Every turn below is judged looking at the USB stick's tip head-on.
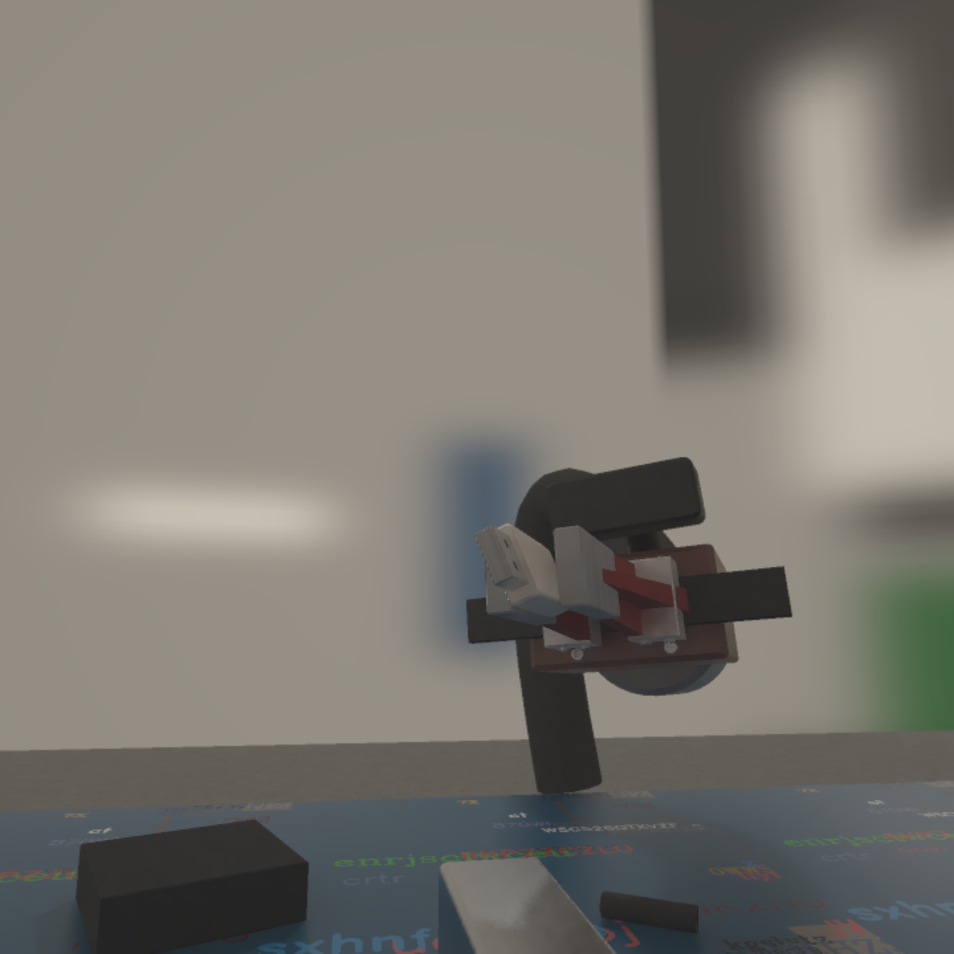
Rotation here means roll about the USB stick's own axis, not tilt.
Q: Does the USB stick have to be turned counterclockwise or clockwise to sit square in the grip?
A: Clockwise
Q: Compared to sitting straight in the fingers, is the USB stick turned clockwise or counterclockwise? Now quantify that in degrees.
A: Counterclockwise, 19°
